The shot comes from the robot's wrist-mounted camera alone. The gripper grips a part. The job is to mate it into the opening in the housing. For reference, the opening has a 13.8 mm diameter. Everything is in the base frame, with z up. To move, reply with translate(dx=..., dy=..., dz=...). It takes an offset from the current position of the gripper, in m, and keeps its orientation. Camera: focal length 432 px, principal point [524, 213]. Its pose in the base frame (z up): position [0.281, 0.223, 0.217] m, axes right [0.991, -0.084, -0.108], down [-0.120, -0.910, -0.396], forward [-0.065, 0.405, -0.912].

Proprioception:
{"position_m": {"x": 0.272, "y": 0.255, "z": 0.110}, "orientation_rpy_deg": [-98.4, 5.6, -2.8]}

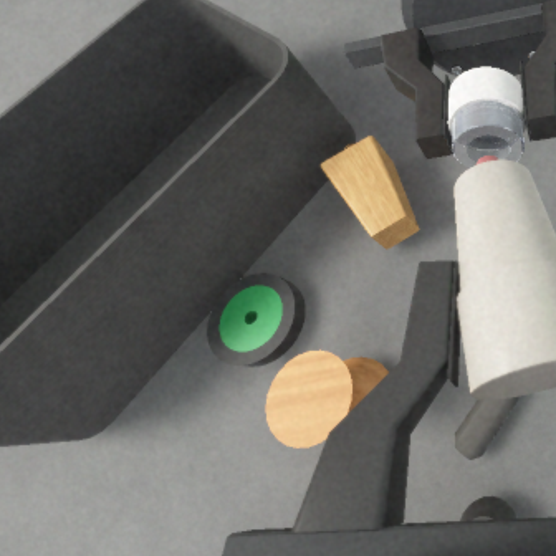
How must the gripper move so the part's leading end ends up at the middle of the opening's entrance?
translate(dx=0.000, dy=0.006, dz=-0.003)
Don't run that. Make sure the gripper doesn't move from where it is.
translate(dx=0.000, dy=0.000, dz=0.000)
